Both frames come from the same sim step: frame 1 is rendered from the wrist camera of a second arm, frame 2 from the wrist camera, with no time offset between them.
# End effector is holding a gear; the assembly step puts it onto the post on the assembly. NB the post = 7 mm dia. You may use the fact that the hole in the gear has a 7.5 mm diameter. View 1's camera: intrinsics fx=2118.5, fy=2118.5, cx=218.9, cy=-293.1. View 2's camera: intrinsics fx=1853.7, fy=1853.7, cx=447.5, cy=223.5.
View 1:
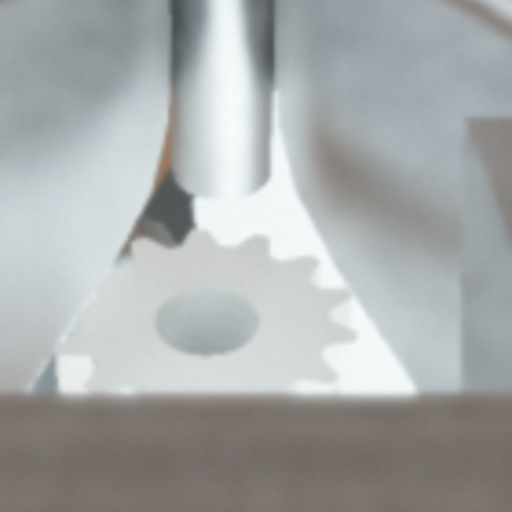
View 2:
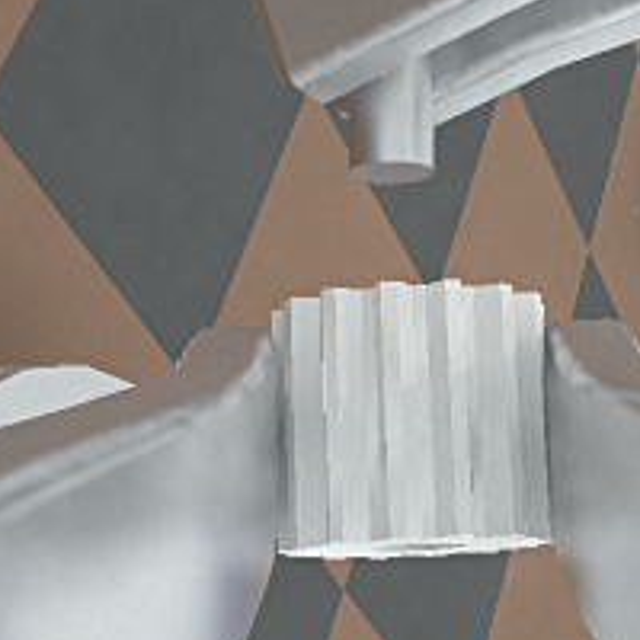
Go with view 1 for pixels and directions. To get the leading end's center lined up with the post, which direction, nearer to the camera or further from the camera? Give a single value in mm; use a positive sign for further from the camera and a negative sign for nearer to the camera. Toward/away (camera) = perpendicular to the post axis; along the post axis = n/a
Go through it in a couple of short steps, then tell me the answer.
View 1: leading end at (206, 321), post at (222, 169)
View 2: leading end at (408, 308), post at (391, 172)
Let g be the gap along the axis, d the offset away from view 1's camera, and s the offset to the right in view 1
s ≈ -1.1 mm
In view 1 it looks 10.5 mm out along the axis: 0.81 g - 0.59 d = 10.5
In view 2 it looks 1.1 mm across the axis (right is positive): -0.91 d + 0.4 s = 1.1
Solving: g = 11.7 mm, d = -1.7 mm
=> 1.7
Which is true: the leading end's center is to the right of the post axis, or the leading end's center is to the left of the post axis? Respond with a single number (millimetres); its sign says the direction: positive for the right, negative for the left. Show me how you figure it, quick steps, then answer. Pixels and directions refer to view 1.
Leading end at (206, 321), post at (222, 169)
Gap along the axis ≈ 11.7 mm
Pushed straight on, it lands at (206, 184)
Its miss has a component of 16.3 px to the left
Scale that way ≈ 14.43 px/mm
Offset = 16.3 / 14.43 = 1.1 mm
=> -1.1
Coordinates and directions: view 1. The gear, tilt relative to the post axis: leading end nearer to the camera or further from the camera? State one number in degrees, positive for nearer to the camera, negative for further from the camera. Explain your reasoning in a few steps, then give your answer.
Leading end at (206, 321)
10 mm back along its center line: (208, 432)
If it were straight, that would be at (207, 430)
The difference has a component of 2.1 px nearer to the camera
At about 9.79 px/mm, that's 2.1 / 9.79 = 0.2 mm
Its back end leans asin(0.2 / 10) = 1° that way, so its leading end points further from the camera
=> -1
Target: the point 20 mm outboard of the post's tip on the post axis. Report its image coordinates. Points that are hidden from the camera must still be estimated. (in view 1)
(222, 395)
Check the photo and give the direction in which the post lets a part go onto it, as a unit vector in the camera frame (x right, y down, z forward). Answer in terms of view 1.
[0.00, -0.92, -0.40]
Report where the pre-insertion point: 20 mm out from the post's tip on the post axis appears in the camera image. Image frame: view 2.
(396, 415)
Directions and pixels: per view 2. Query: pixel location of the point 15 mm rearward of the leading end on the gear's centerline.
(416, 498)
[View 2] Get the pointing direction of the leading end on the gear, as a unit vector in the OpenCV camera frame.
[-0.05, -0.97, 0.24]
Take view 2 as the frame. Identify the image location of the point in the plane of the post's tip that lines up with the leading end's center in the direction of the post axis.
(405, 166)
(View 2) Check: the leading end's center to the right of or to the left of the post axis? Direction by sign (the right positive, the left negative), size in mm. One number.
1.1
